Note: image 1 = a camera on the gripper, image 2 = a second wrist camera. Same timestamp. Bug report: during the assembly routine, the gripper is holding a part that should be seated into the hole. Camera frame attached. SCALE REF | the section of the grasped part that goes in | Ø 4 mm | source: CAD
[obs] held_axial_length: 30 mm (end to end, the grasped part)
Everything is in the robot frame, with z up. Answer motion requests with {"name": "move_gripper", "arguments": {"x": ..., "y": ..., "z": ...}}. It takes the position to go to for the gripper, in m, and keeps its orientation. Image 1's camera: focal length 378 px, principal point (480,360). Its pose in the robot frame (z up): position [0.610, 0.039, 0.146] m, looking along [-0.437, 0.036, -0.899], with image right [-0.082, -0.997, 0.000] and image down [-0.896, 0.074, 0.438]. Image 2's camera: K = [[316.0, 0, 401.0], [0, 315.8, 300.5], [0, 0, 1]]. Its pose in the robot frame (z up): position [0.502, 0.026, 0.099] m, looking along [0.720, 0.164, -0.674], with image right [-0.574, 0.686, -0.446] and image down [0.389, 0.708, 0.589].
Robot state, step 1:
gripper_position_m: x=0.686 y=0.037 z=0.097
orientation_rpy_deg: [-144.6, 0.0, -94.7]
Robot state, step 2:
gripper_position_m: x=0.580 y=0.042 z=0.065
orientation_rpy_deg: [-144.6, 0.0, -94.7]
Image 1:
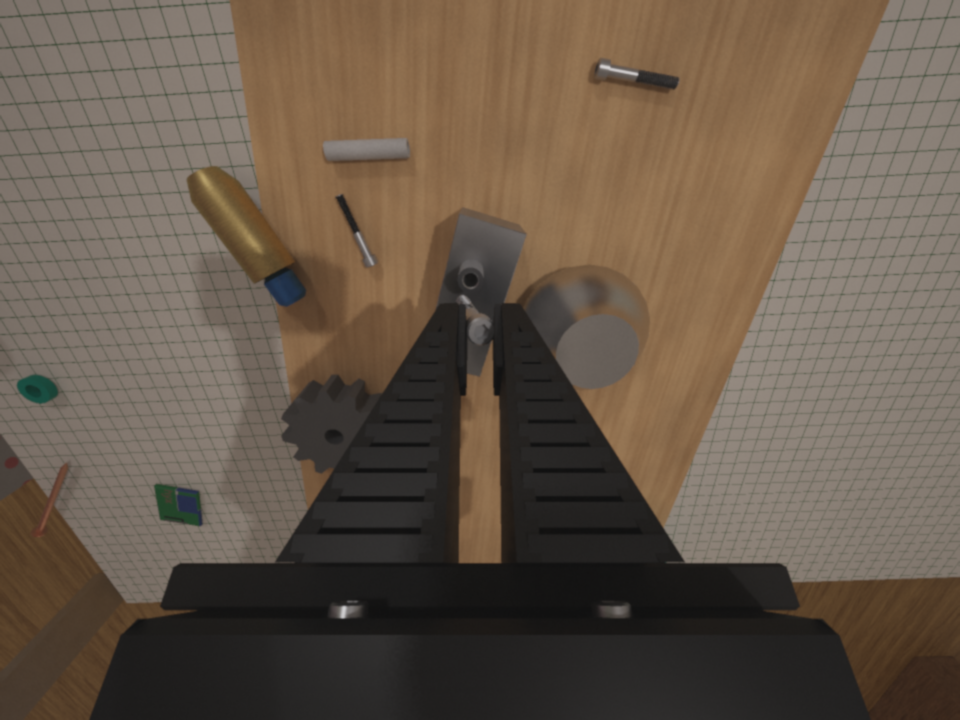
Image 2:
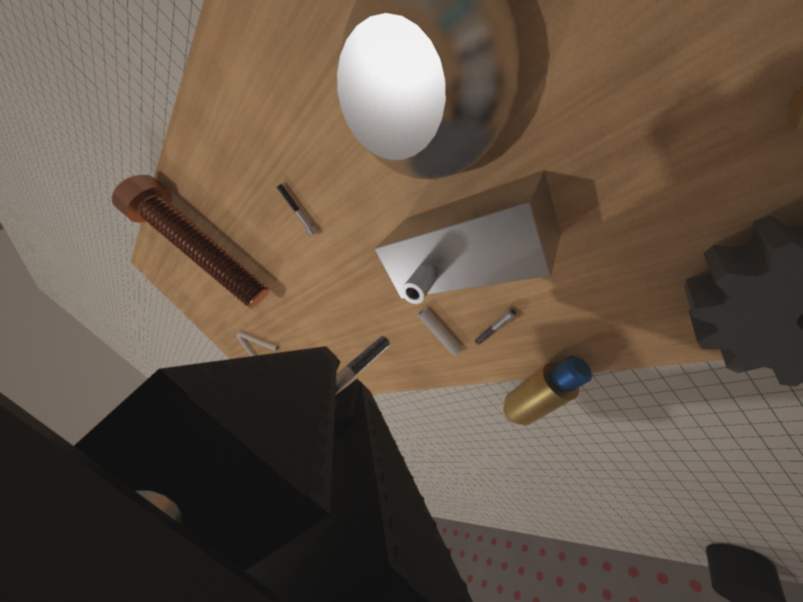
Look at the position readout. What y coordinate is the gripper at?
0.042 m
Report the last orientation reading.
[-144.6, 0.0, -94.7]
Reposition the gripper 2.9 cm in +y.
{"name": "move_gripper", "arguments": {"x": 0.580, "y": 0.071, "z": 0.065}}
